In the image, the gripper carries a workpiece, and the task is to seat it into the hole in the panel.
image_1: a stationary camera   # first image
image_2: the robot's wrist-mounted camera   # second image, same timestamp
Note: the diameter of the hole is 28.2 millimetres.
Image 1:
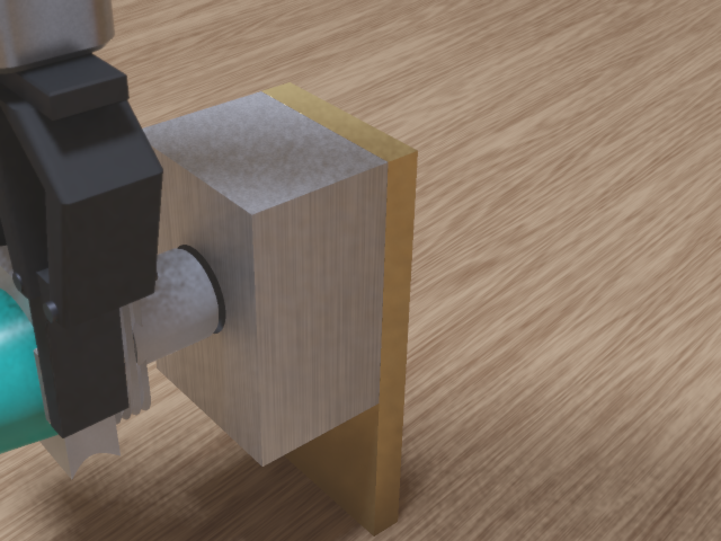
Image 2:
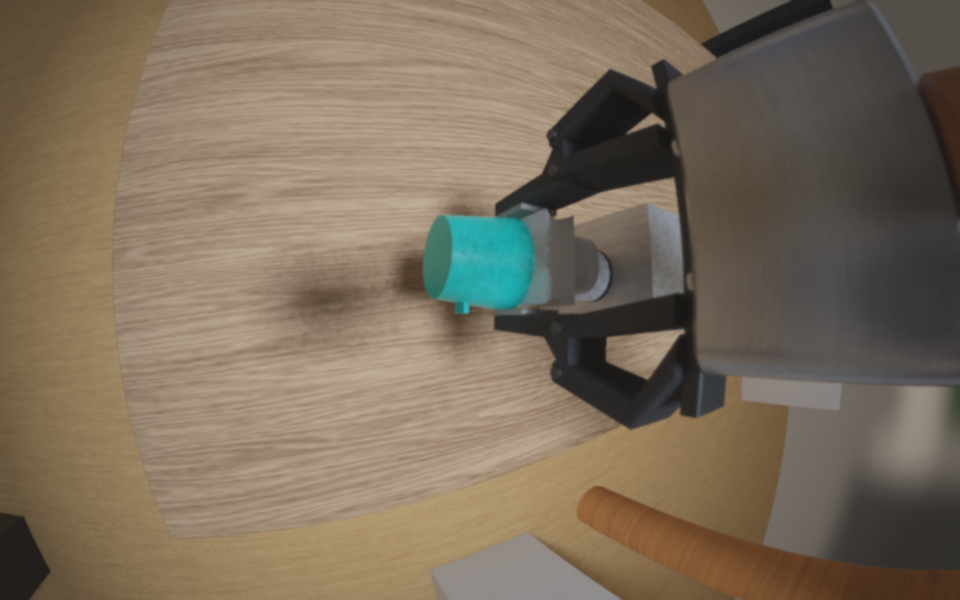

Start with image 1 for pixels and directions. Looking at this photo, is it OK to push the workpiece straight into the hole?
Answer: Yes. It's lined up and straight, so slide it straight in.
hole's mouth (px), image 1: (198, 289)
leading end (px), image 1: (193, 291)
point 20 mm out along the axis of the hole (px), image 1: (139, 314)
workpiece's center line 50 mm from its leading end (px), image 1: (35, 357)
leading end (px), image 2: (591, 275)
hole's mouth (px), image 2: (593, 275)
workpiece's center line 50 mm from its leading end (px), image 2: (513, 265)
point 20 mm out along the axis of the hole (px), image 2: (566, 272)
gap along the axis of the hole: 1.7 mm
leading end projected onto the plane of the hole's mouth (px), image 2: (593, 275)
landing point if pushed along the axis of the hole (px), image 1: (198, 289)
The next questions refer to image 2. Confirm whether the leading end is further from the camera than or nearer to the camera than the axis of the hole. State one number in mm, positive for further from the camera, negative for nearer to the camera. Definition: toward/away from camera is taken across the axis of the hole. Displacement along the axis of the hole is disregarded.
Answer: 0.0
